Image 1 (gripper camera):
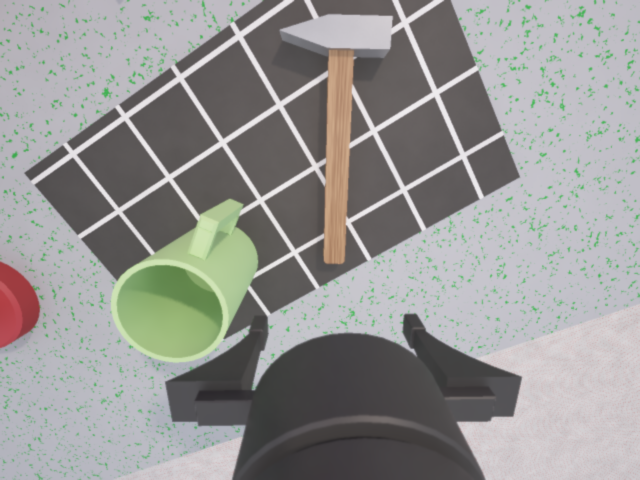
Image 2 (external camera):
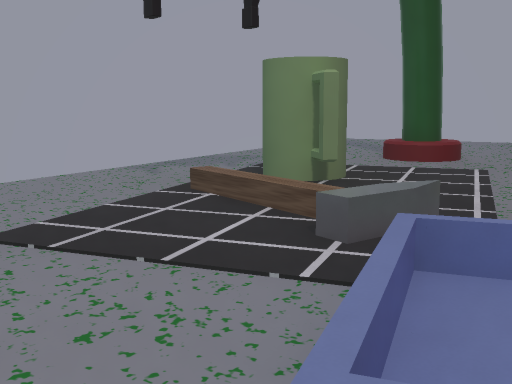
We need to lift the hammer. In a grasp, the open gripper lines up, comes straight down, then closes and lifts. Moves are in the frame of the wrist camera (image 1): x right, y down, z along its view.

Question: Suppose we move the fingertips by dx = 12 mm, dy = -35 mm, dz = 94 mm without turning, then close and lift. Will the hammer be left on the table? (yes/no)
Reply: yes

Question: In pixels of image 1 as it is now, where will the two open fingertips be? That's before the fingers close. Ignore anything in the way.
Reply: (300, 255) and (386, 254)
